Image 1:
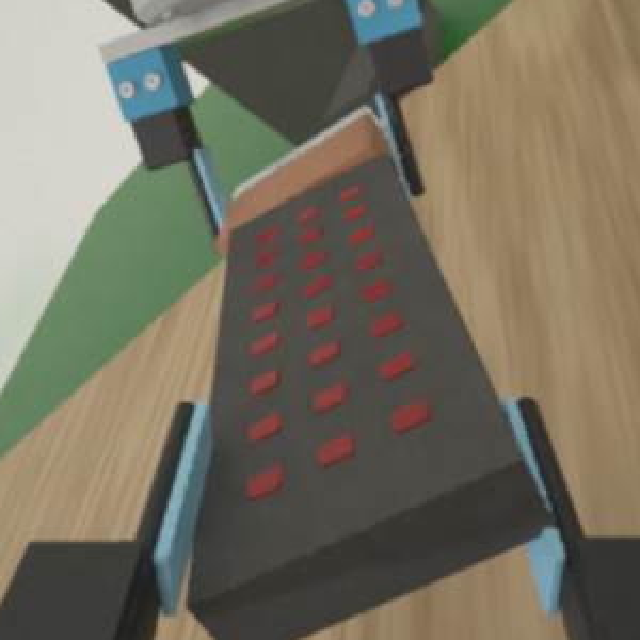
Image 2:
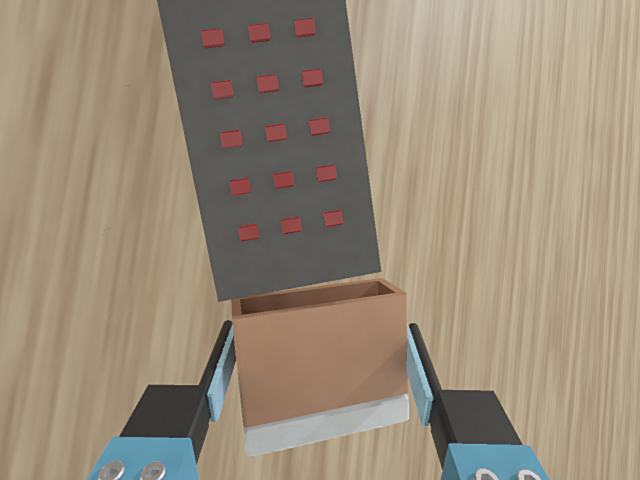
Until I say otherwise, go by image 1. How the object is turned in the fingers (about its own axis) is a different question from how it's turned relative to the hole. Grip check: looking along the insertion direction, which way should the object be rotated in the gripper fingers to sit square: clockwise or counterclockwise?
Clockwise
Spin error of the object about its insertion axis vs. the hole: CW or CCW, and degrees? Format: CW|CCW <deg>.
CW 7
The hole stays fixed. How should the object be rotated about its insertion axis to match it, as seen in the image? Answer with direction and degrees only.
counterclockwise 7 degrees
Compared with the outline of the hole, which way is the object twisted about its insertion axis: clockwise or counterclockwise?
It's twisted clockwise.
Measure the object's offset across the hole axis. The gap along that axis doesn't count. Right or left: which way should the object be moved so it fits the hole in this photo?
left
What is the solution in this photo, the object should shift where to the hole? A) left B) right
A
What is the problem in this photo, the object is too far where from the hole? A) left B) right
B
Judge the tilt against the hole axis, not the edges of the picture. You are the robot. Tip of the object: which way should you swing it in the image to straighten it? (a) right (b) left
a
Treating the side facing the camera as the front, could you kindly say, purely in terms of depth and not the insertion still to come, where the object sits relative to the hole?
In front of it
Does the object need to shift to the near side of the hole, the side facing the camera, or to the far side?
far
